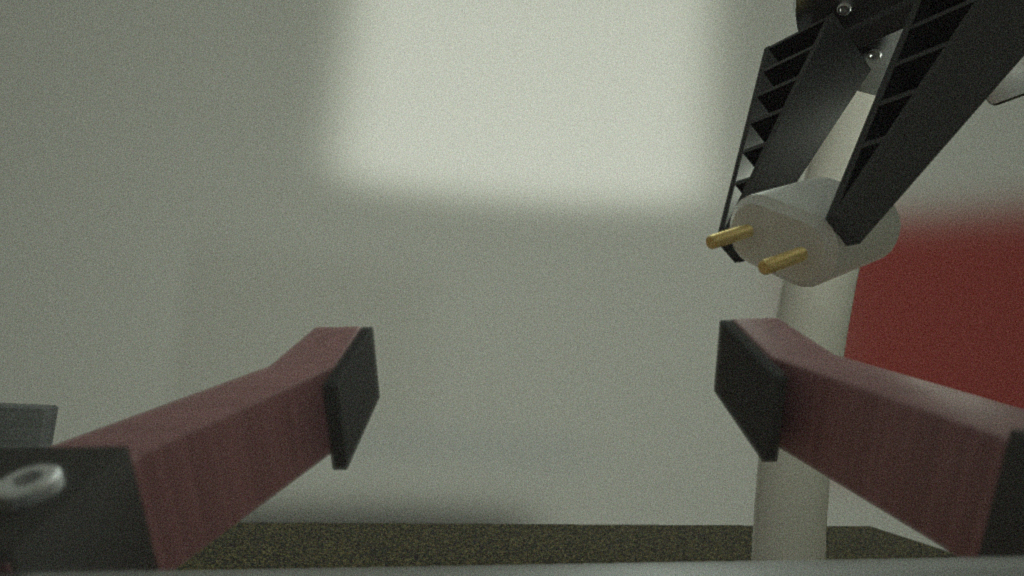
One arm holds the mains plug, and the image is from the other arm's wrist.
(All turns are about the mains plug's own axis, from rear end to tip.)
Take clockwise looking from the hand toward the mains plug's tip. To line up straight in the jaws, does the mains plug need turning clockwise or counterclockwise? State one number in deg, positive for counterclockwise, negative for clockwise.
-31.5

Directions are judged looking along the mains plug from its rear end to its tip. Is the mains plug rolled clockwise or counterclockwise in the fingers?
counterclockwise

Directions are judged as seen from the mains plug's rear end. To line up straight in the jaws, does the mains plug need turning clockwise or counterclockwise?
clockwise
